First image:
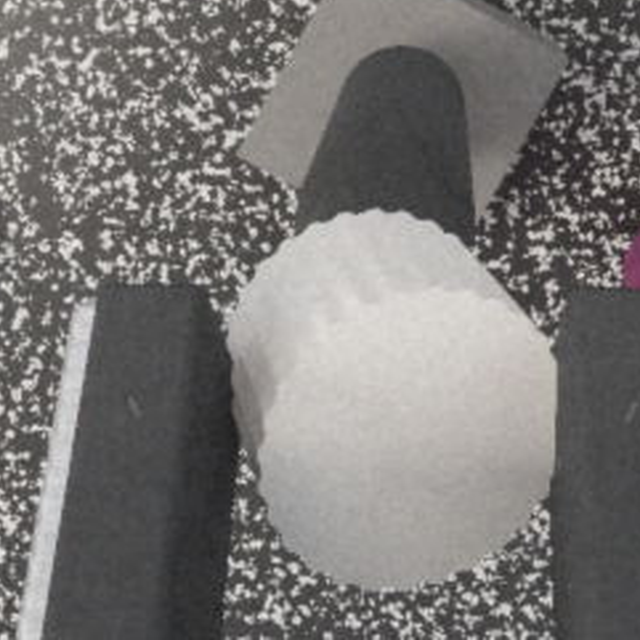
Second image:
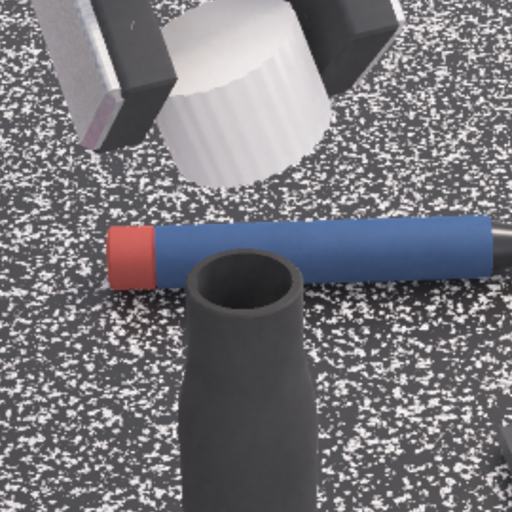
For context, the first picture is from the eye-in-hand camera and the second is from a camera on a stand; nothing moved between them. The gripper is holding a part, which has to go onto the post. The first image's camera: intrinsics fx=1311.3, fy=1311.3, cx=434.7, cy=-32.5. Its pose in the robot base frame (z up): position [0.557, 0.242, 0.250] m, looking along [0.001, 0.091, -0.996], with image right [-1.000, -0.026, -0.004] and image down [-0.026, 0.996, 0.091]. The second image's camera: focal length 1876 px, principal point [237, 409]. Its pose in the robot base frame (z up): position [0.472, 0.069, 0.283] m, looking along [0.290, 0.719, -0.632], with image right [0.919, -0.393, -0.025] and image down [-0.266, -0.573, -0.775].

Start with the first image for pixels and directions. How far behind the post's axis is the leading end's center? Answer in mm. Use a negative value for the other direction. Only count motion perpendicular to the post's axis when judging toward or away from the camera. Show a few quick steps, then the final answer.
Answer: The first image: leading end at [362, 344], post at [374, 292]
The second image: leading end at [253, 134], post at [243, 280]
Let g be the gap along the axis, d the offset away from the first image's camera, and s the offset to the right in the first image
s ≈ -0.4 mm
In the first image it looks 4.3 mm out along the axis: 0.33 g + 0.94 d = 4.3
In the second image it looks 20.8 mm out along the axis: 0.82 g + 0.56 d - 0.15 s = 20.8
Solving: g = 29.2 mm, d = -5.7 mm
So: -5.7

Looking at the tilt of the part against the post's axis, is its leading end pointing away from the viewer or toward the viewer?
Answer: toward

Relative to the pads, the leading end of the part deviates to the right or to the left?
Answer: left

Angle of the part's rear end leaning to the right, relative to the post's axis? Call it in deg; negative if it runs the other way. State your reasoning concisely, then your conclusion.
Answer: Leading end at [362, 344]
10 mm back along its center line: [395, 401]
If it were straight, that would be at [354, 393]
The difference has a component of 41.7 px to the right
At about 13.01 px/mm, that's 41.7 / 13.01 = 3.2 mm
Its rear end leans asin(3.2 / 10) = 19° that way, so its leading end points to the left
So: 19
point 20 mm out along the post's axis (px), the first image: [363, 366]
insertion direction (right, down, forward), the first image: [0.00, -0.09, 1.00]
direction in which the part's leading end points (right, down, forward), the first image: [-0.31, -0.17, 0.94]
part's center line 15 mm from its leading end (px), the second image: [216, 49]
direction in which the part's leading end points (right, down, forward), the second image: [0.34, 0.70, 0.63]
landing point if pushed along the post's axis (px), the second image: [257, 300]
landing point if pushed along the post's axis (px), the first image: [378, 240]

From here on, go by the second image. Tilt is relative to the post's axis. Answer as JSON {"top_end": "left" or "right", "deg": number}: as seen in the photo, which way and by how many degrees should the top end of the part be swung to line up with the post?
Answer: {"top_end": "right", "deg": 19}

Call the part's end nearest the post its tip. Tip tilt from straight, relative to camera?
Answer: 3° away from the camera.
